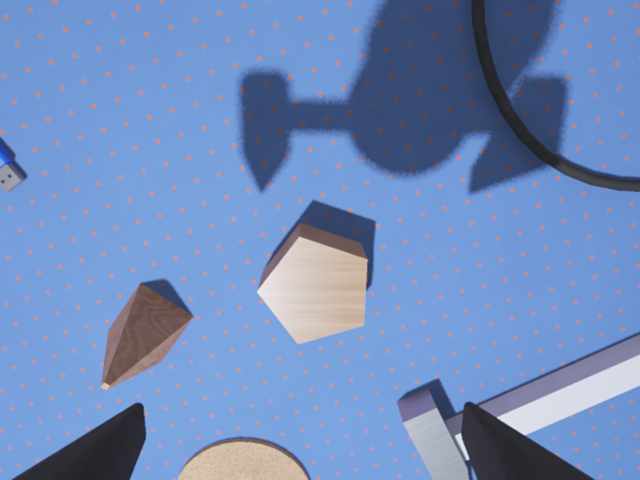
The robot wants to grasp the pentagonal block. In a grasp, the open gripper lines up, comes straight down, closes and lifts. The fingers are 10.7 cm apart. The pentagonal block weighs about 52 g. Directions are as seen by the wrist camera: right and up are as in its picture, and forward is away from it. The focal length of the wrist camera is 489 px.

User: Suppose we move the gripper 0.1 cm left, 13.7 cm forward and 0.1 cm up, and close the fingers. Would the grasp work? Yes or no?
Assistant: No

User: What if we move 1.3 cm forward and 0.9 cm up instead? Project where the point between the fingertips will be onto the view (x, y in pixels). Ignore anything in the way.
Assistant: (306, 381)

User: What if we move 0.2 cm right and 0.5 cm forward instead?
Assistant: (311, 414)

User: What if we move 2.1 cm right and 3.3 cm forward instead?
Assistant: (360, 389)

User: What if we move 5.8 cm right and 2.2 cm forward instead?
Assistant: (457, 398)

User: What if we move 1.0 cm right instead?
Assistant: (334, 419)

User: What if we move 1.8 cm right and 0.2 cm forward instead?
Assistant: (358, 417)

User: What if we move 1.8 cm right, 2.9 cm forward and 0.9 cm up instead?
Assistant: (352, 369)
